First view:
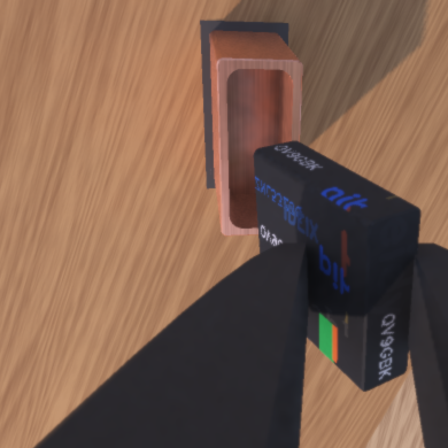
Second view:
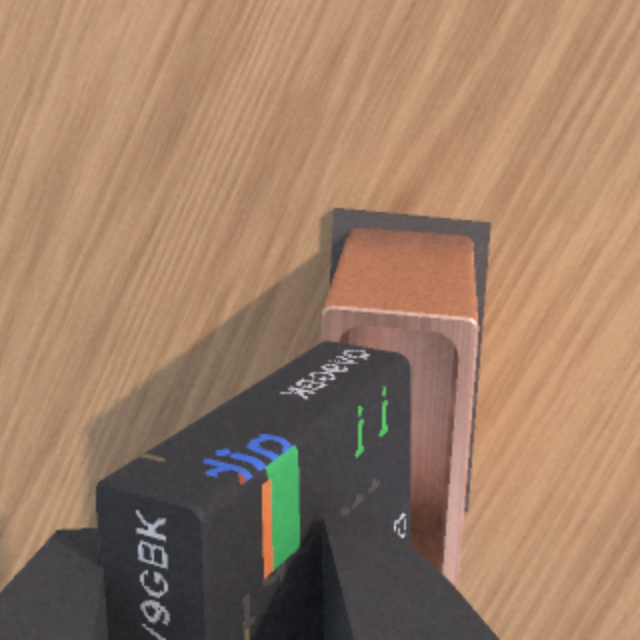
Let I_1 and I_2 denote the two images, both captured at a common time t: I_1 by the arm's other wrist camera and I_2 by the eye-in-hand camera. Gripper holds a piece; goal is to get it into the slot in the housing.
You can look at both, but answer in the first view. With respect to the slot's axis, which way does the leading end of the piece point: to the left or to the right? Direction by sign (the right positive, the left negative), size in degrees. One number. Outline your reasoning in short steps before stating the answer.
Leading end at [279, 221]
30 mm back along its center line: [348, 274]
If it were straight, that would be at [299, 282]
The difference has a component of 50.2 px to the right
At about 4.72 px/mm, that's 50.2 / 4.72 = 10.6 mm
Its tail end leans asin(10.6 / 30) = 21° that way, so its leading end points to the left
Final answer: -21
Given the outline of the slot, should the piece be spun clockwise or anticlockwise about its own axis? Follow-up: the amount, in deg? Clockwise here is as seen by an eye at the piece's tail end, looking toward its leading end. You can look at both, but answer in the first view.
Clockwise, 4 degrees
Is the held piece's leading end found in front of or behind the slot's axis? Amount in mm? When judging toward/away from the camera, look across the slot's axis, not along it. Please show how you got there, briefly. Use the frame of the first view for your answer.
The first view: leading end at [279, 221], slot at [260, 153]
The second view: leading end at [365, 501], slot at [389, 474]
Let g be the gap along the axis, d the offset away from the first view's camera, and s the offset to the right in the first view
s ≈ -0.7 mm
In the first view it looks 17.3 mm out along the axis: 0.34 g + 0.94 d + 0.01 s = 17.3
In the second view it looks 3.6 mm out along the axis: 0.45 g - 0.84 d + 0.31 s = 3.6
Solving: g = 25.6 mm, d = 9.2 mm
Final answer: Behind, 9.2 mm
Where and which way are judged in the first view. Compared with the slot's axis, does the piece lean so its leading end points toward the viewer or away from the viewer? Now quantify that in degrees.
Toward, 7 degrees
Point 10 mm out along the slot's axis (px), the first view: [264, 166]
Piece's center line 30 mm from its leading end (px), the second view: [238, 619]
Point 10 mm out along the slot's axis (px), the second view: [385, 507]
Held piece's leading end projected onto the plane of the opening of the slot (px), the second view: [378, 416]
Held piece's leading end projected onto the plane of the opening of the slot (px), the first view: [267, 183]
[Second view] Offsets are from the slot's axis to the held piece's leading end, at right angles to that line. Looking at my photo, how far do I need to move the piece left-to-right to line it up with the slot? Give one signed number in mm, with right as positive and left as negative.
+2.7 mm
